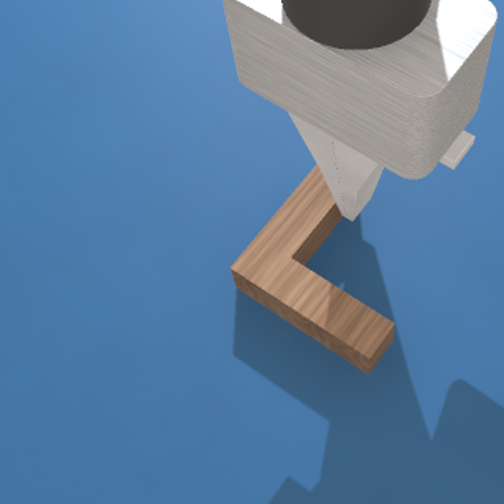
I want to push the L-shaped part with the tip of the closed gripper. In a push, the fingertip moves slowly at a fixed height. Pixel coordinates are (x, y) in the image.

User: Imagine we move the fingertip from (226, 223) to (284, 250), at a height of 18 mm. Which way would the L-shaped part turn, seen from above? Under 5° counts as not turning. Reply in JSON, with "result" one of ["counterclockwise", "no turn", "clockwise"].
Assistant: {"result": "no turn"}
